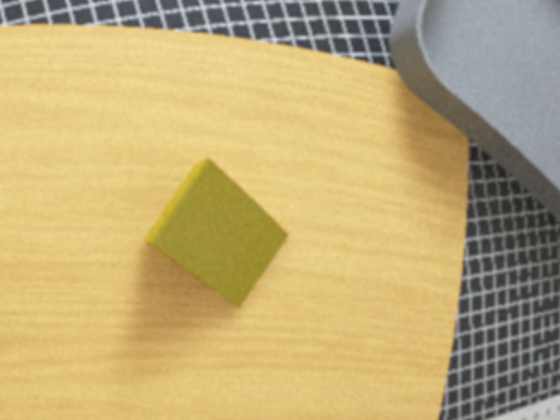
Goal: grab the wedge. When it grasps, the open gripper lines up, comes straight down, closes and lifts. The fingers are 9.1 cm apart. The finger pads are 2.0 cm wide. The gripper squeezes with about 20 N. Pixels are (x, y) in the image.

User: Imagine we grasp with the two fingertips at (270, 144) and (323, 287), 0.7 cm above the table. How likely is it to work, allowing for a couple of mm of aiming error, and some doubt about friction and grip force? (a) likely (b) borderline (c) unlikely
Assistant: c
